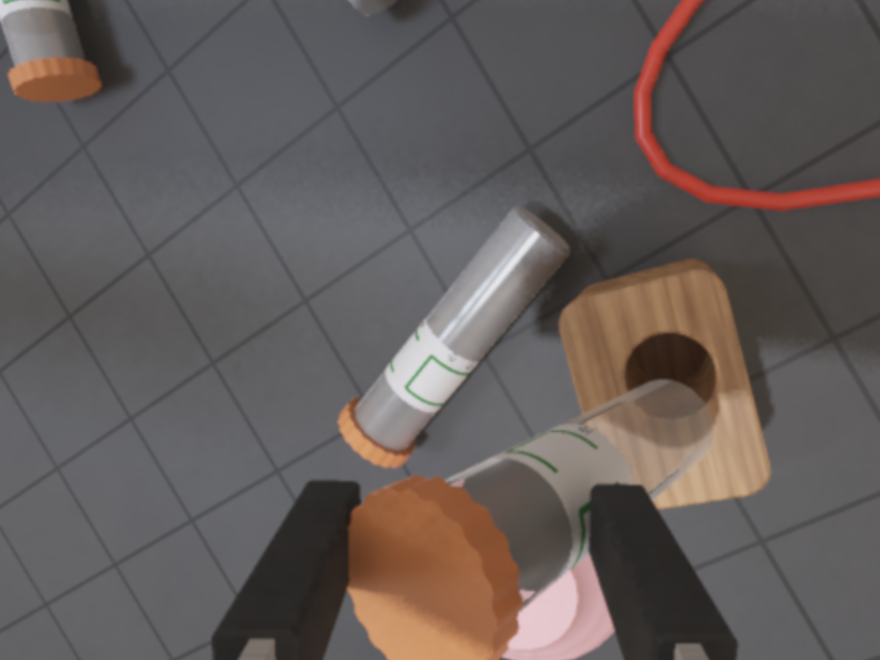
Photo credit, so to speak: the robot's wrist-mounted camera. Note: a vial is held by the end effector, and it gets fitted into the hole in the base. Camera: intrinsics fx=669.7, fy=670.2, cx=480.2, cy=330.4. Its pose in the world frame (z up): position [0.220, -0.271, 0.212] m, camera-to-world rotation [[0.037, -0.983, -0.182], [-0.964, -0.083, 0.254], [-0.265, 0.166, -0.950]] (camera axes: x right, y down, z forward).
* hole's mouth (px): (669, 377)
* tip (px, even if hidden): (669, 423)
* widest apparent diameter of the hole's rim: 93 px
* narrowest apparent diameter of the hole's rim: 86 px
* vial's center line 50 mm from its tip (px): (565, 490)
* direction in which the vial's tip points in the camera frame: [0.60, -0.13, 0.79]
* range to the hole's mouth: 17.5 cm
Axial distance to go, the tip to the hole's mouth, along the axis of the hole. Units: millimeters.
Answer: Can't tell exactly from nearly end-on: probably 4 to 22 mm. A look from the side would help.
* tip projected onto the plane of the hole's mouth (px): (668, 411)
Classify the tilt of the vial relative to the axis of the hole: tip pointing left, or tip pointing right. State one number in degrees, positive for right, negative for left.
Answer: 21
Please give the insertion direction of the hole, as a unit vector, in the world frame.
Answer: [0.00, 0.00, -1.00]
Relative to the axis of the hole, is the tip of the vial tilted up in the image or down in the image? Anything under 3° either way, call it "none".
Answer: none
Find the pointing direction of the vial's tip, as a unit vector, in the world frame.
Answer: [0.00, -0.36, -0.93]
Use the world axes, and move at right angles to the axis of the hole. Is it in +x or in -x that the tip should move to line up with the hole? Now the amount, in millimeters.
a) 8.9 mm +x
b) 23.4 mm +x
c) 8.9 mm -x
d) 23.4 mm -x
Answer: a
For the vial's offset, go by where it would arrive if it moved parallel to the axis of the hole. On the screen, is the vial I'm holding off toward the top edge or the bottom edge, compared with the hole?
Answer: bottom
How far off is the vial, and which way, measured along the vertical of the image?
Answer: 8.9 mm toward the bottom
